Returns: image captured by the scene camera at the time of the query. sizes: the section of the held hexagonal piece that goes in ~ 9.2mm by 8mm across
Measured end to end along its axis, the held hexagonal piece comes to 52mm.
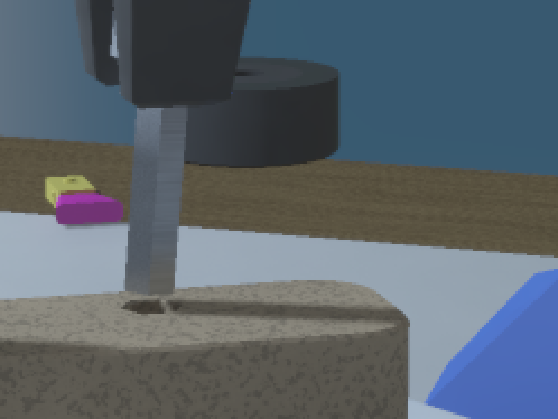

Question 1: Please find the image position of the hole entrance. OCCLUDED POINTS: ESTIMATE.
(151, 306)

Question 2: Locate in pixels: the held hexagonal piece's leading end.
(149, 288)

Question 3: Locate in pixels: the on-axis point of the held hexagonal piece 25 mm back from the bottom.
(160, 136)

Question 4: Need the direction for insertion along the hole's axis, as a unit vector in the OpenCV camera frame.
[0.02, 0.97, 0.25]

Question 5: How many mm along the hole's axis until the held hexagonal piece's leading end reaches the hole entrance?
2.8 mm

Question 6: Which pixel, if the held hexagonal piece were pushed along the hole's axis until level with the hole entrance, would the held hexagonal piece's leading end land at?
(149, 305)

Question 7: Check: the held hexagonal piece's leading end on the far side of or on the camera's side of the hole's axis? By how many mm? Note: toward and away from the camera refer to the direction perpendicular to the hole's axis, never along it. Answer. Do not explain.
far side, 0.8 mm

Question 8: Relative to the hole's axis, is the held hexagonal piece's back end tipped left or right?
right

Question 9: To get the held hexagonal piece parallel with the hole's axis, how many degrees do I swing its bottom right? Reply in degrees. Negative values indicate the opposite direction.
4

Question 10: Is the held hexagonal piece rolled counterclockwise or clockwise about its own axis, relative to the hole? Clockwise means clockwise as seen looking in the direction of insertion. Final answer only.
counterclockwise
